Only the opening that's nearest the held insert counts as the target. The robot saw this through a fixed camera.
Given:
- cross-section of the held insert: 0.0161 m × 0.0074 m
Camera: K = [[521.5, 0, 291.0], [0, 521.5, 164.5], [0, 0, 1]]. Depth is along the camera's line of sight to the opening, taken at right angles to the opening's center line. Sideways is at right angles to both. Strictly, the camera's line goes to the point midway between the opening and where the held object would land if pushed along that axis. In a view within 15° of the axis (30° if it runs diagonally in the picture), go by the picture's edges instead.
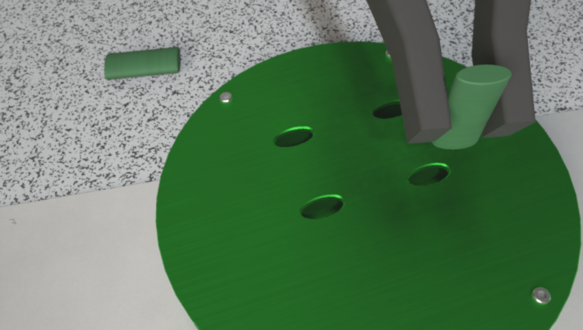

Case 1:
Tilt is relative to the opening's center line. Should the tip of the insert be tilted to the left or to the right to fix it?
The tip should be tilted to the right.

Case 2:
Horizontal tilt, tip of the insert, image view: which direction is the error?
Left

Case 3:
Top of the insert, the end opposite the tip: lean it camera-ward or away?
Away

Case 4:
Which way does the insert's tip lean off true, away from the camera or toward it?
Away

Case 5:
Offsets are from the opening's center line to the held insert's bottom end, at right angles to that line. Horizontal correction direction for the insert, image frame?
left

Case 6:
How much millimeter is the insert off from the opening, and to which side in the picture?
4.8 mm to the right

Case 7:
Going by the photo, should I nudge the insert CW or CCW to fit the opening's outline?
Nudge it 13° CCW.
